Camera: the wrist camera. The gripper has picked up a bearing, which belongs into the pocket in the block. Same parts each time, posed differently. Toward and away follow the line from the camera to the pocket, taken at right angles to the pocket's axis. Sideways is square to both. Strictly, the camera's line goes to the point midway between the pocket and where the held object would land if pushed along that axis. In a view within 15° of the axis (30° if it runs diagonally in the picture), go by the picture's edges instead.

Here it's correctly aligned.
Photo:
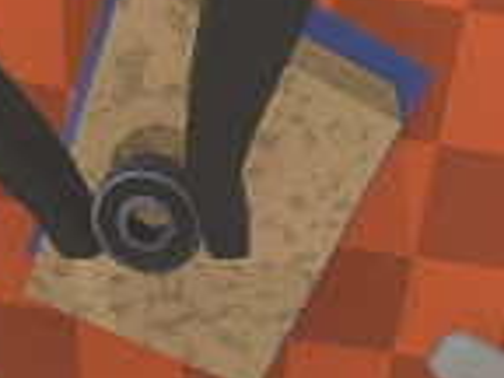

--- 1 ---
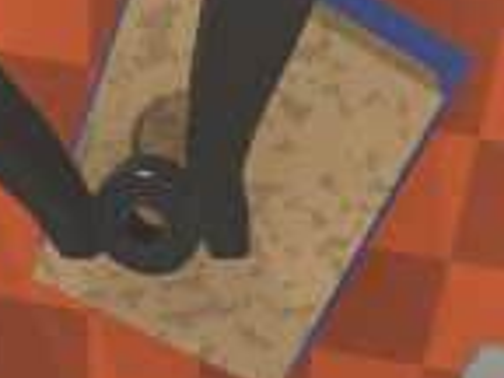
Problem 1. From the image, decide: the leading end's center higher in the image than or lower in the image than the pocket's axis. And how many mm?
7.6 mm lower

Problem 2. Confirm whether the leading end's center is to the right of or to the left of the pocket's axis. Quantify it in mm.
5.6 mm left

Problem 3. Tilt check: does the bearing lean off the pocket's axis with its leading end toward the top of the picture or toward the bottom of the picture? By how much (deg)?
7.2° up

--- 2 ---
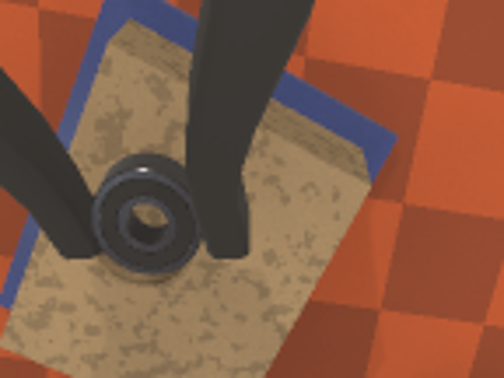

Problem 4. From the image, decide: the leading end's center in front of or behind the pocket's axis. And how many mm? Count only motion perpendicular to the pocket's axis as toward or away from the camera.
10.5 mm in front

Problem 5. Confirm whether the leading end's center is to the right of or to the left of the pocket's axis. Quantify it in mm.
0.0 mm

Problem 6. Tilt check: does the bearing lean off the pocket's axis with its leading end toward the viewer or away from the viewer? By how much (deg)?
3.4° toward

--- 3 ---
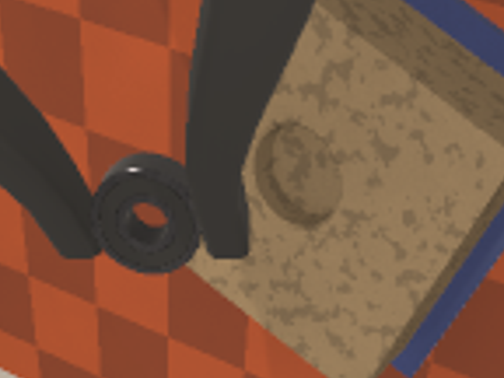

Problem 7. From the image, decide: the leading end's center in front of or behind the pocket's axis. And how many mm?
10.3 mm behind

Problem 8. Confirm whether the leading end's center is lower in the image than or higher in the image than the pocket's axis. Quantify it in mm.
7.3 mm higher

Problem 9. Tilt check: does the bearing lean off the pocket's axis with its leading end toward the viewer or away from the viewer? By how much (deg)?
23.9° away

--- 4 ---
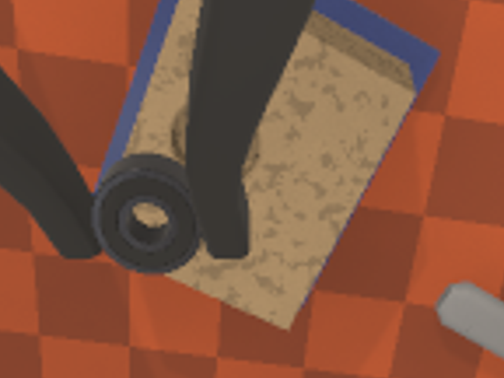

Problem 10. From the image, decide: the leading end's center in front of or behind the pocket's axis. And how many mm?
1.4 mm in front

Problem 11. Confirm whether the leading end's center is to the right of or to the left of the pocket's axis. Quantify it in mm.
6.8 mm left

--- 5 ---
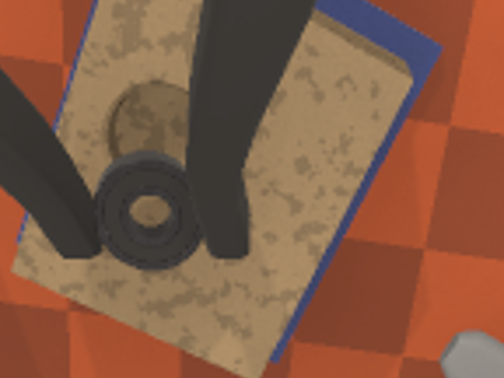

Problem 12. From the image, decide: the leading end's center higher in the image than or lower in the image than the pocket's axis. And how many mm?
9.2 mm lower

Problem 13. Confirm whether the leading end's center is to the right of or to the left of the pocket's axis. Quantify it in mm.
2.4 mm left

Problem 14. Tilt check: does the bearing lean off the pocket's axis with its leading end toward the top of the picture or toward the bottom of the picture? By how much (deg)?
1.3° down

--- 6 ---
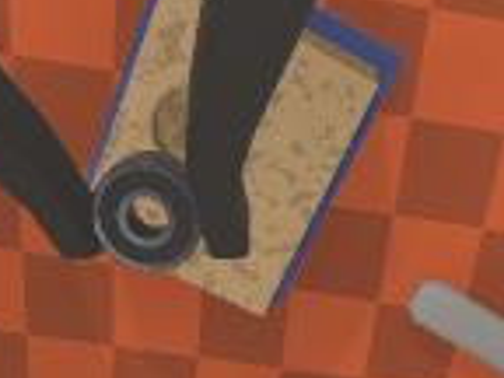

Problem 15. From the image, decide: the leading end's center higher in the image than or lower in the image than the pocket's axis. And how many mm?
0.2 mm higher

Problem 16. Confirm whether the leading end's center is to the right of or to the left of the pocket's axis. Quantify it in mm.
2.0 mm right

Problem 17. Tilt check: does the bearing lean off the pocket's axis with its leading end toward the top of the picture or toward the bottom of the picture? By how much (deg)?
0.1° up

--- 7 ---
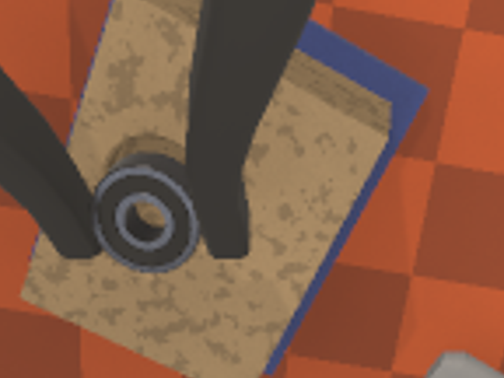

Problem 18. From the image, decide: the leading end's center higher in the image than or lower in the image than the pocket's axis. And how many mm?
1.5 mm higher

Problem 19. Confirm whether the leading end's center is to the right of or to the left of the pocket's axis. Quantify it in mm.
3.1 mm right

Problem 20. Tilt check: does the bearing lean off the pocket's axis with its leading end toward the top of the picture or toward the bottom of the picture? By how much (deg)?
0.0°
